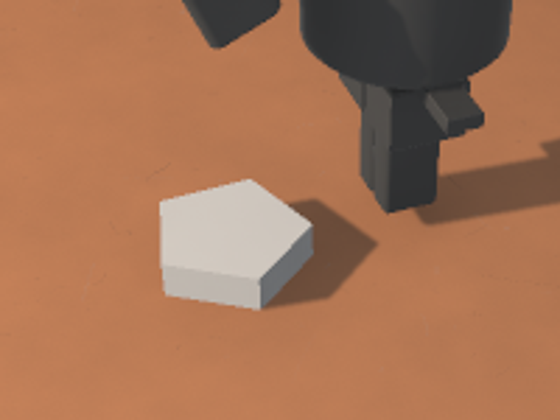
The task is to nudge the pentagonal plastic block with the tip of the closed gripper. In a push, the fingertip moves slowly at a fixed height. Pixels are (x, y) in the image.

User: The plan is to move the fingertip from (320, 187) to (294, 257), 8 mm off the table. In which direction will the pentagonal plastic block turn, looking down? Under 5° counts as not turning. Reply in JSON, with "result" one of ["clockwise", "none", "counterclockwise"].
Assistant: {"result": "clockwise"}
